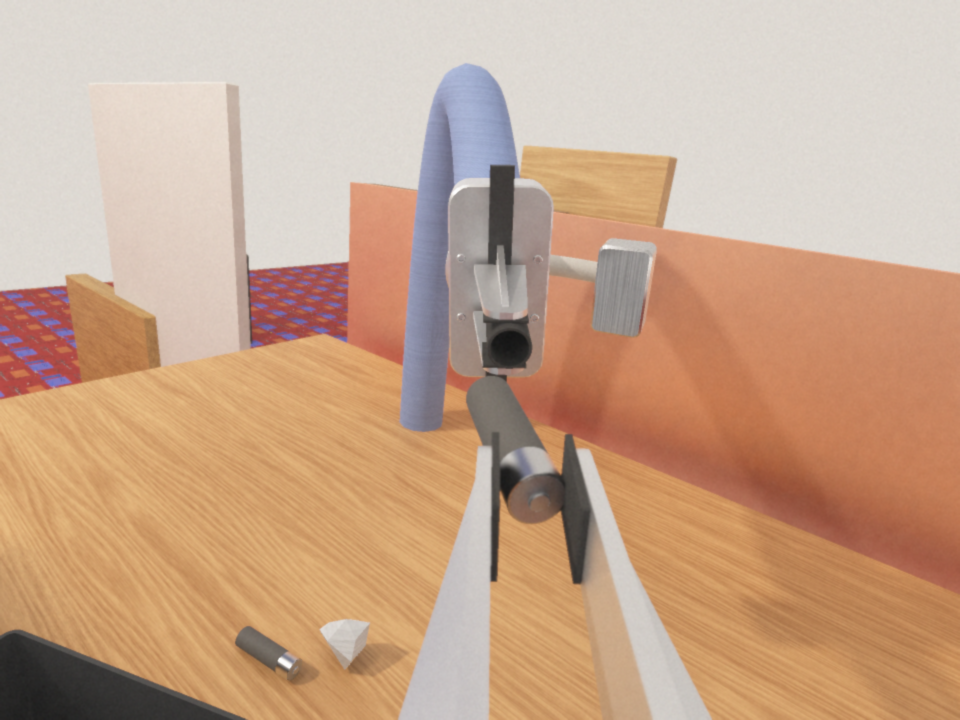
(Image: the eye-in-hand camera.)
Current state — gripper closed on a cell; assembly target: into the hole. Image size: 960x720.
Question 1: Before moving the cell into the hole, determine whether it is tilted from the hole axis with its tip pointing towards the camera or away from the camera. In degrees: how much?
1° towards
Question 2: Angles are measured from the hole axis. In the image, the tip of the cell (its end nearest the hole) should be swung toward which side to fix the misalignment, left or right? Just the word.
right
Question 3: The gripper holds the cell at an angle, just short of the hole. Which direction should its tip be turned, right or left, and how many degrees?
Right, 12 degrees
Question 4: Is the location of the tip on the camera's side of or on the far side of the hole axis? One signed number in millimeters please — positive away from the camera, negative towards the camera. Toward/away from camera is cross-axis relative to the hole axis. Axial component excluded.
-10.8
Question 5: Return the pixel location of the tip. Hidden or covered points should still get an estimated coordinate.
[488, 396]
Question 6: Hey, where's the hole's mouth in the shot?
[509, 348]
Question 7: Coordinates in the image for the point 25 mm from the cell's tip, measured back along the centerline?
[509, 440]
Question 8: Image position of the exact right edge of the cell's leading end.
[511, 392]
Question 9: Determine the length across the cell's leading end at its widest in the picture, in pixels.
47
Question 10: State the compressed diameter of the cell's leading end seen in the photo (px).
40
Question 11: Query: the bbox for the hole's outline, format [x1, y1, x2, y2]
[490, 330, 529, 366]
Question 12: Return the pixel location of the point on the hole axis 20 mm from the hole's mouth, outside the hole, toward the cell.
[512, 369]
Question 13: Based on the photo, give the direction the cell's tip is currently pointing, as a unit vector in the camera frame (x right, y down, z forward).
[-0.21, -0.40, 0.89]
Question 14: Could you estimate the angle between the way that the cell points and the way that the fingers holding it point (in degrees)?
13
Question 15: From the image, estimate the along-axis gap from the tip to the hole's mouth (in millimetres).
60.8
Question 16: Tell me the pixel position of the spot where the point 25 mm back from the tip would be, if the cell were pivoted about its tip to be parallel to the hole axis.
[490, 441]
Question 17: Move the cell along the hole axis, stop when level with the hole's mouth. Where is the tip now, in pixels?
[485, 326]
